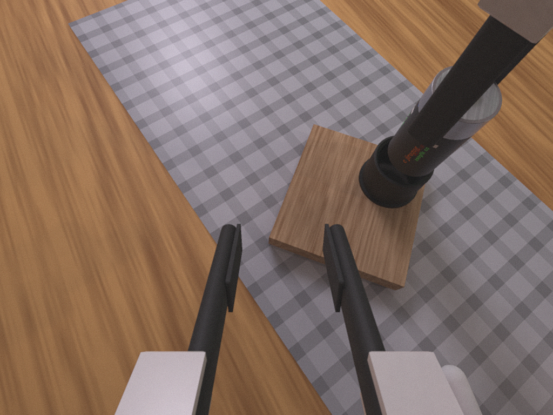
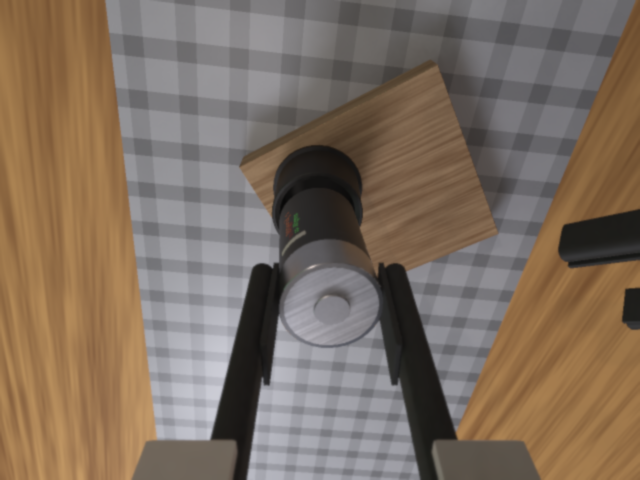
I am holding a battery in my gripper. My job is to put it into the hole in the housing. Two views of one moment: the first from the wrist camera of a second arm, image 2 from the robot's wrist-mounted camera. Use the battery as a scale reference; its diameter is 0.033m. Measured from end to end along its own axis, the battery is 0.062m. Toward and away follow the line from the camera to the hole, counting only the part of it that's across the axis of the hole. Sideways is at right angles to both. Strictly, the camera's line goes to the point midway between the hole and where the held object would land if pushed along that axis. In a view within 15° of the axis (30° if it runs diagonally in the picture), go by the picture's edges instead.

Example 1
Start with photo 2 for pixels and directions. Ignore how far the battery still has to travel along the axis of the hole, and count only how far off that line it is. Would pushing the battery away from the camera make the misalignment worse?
No

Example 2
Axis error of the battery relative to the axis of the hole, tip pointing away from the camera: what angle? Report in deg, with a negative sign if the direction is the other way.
2

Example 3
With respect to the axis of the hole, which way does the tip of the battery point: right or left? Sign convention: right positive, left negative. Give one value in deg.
-4

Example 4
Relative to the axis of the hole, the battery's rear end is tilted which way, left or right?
right

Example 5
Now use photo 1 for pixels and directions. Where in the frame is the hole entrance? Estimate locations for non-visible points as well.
[404, 160]

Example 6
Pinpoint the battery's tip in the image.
[412, 153]

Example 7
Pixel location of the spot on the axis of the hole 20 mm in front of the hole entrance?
[417, 143]

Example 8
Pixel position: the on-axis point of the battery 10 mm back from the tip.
[419, 146]

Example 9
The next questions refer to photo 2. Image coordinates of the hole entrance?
[317, 215]

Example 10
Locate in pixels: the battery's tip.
[317, 223]

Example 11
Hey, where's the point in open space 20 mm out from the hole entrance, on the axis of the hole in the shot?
[317, 237]

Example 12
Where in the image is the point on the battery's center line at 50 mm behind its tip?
[328, 288]

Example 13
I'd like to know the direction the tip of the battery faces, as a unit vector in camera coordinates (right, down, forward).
[-0.08, -0.47, 0.88]

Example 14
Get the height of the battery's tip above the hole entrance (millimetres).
10.4 mm

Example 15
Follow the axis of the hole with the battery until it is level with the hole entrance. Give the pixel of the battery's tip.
[317, 212]

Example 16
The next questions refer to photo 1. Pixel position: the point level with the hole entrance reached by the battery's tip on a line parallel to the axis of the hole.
[406, 161]
